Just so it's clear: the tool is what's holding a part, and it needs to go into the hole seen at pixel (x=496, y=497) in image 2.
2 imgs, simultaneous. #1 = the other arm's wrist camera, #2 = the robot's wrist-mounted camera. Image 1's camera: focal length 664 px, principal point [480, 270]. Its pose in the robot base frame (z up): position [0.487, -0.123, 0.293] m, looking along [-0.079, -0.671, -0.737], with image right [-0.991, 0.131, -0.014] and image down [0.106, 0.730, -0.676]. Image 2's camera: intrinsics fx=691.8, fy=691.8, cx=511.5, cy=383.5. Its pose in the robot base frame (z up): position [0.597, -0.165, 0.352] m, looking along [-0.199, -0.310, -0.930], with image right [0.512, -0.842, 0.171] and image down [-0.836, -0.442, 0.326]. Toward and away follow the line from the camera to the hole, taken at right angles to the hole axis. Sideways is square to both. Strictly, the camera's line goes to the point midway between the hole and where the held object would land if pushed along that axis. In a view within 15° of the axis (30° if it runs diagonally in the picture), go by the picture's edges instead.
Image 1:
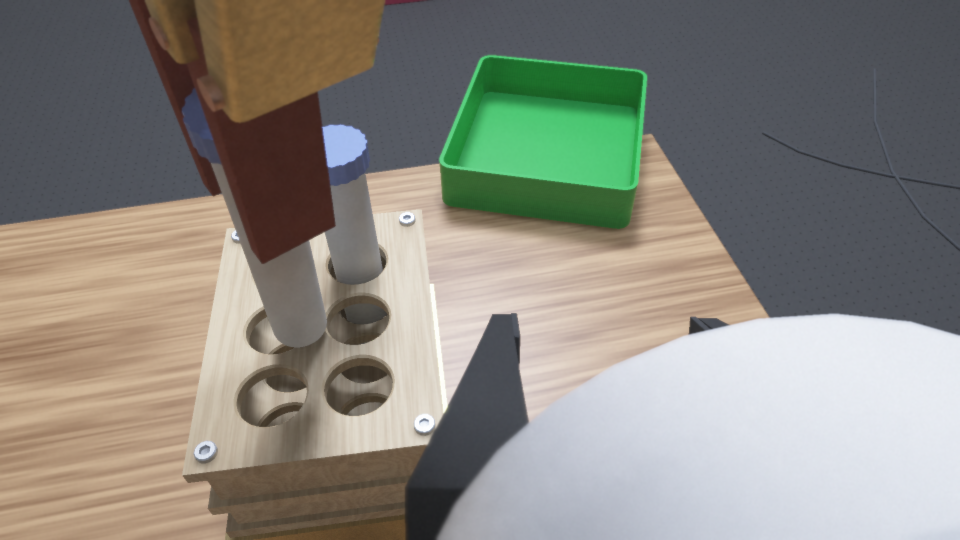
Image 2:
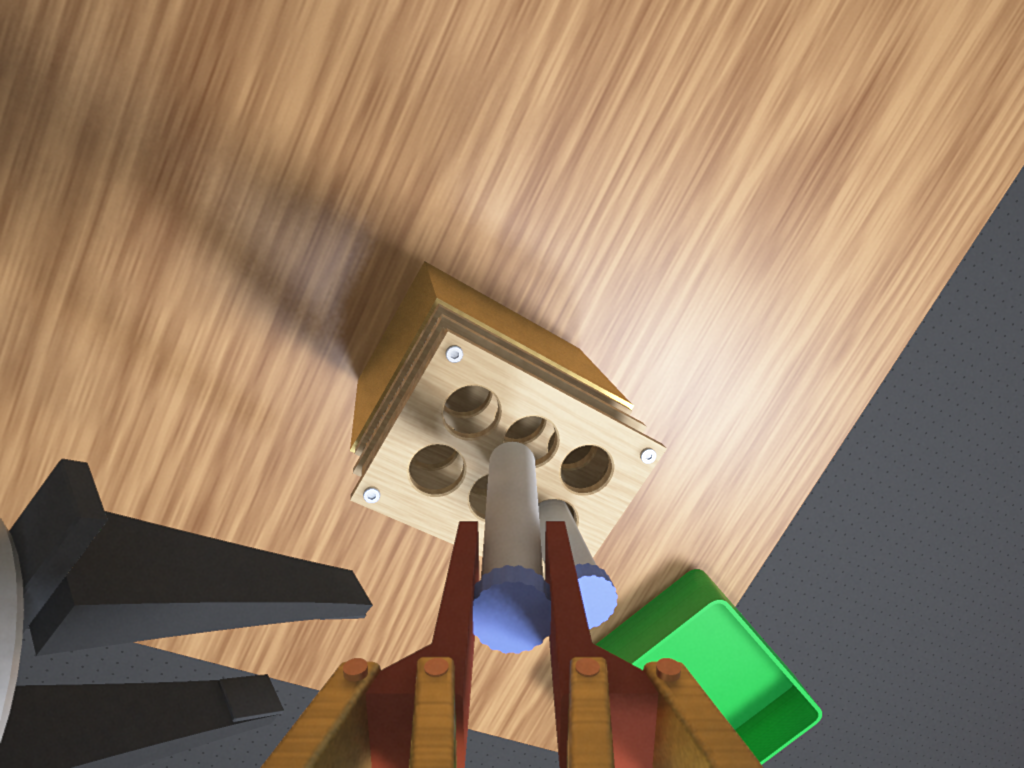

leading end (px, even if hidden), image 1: [300, 325]
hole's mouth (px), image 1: [357, 318]
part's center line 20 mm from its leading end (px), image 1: [289, 289]
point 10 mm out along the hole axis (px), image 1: [352, 297]
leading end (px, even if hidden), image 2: [512, 461]
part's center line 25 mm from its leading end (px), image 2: [512, 494]
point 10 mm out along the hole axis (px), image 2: [500, 511]
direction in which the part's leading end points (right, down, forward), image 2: [0.00, -0.31, 0.95]
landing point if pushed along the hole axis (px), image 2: [509, 456]
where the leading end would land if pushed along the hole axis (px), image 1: [303, 334]
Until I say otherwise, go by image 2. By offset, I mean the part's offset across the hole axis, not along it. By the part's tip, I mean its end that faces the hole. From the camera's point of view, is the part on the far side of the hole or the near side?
The near side
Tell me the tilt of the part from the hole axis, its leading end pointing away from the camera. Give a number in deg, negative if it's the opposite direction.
4
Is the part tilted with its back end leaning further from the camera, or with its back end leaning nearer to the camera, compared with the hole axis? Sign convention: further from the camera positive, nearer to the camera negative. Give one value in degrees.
-4
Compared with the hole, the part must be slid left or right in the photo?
Left
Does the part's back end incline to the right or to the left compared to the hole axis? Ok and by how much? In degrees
9° left
